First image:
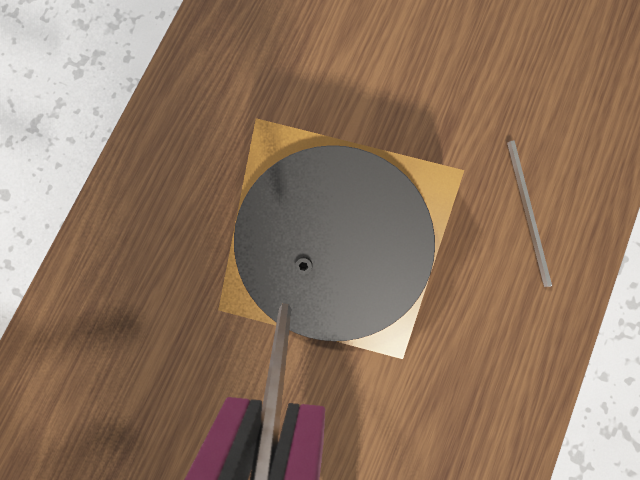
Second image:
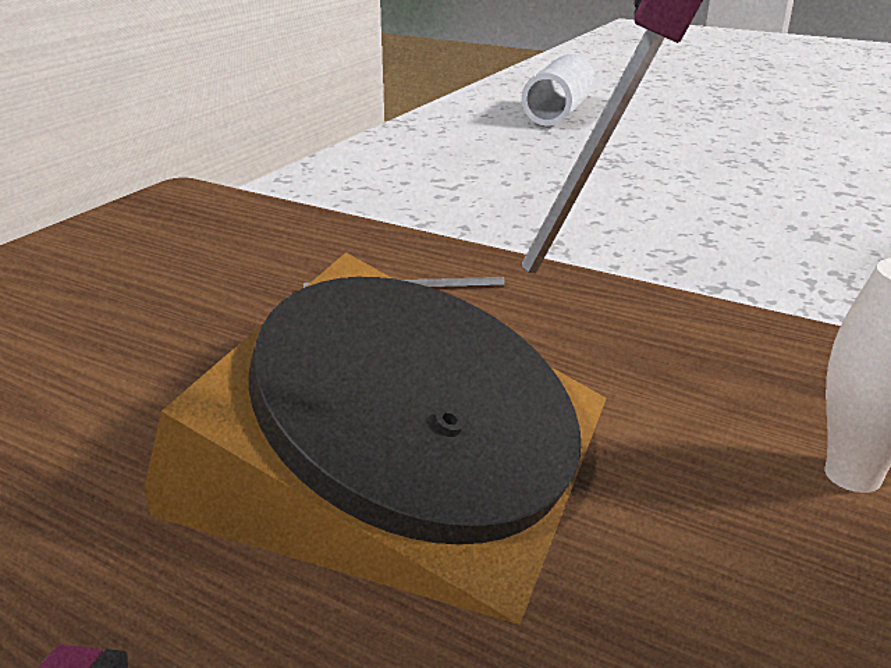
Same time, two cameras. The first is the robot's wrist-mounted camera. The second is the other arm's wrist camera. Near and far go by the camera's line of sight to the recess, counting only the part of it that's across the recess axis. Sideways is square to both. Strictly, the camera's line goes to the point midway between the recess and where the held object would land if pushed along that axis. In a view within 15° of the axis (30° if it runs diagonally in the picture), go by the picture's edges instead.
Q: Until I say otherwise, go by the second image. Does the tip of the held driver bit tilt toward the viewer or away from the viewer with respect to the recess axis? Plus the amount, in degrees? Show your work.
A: Tip at [528, 268]
50 mm back along its center line: [644, 53]
If it were straight, that would be at [638, 56]
The difference has a component of 7.8 px away from the viewer
At about 1.35 px/mm, that's 7.8 / 1.35 = 5.8 mm
Its tail end leans asin(5.8 / 50) = 7° that way, so its tip points toward the viewer
So: toward, 7 degrees
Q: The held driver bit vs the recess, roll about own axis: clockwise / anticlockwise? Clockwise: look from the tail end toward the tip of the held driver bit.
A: anticlockwise
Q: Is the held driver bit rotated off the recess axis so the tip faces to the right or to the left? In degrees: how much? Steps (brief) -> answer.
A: Tip at [528, 268]
50 mm back along its center line: [644, 53]
If it were straight, that would be at [638, 56]
The difference has a component of 4.0 px to the right
At about 5.34 px/mm, that's 4.0 / 5.34 = 0.7 mm
Its tail end leans asin(0.7 / 50) = 1° that way, so its tip points to the left
So: left, 1 degree
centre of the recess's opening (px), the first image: [303, 266]
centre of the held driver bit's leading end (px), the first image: [285, 308]
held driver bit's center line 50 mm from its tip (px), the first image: [272, 405]
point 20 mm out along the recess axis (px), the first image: [297, 280]
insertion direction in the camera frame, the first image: [0.09, -0.22, 0.97]
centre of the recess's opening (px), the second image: [450, 418]
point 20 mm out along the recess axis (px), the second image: [479, 362]
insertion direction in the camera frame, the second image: [-0.35, 0.74, 0.58]
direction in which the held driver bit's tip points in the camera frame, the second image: [-0.39, 0.78, 0.48]
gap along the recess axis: 48.5 mm
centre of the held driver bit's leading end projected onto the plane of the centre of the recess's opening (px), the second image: [450, 419]
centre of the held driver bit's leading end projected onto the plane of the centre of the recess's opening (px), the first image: [303, 266]
